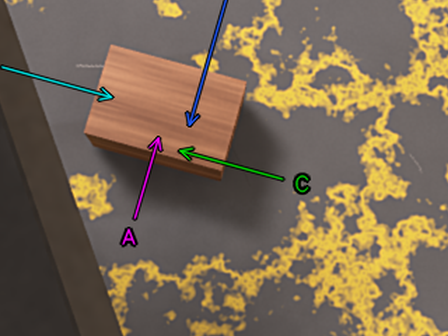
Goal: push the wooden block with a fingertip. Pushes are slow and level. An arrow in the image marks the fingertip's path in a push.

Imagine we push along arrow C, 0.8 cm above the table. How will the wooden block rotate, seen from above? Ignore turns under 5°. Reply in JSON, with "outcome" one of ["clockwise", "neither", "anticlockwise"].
{"outcome": "clockwise"}
